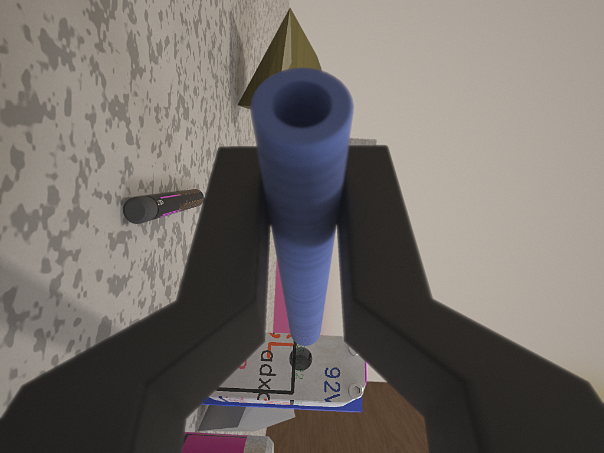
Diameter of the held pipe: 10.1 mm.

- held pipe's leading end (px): (305, 330)
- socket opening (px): (300, 358)
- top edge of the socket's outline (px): (300, 346)
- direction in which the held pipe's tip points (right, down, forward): [0.01, 0.42, 0.91]
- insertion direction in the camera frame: [-0.03, 0.44, 0.90]
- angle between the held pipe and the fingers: 80°
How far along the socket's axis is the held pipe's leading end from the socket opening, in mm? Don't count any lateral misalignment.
Can't tell exactly from nearly end-on: about 56 to 77 mm. A look from the side would help.
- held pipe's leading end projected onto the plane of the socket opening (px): (301, 358)
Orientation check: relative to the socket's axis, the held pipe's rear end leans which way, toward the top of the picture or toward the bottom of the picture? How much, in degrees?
down, 1°
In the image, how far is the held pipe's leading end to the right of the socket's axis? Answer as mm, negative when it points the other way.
0.2
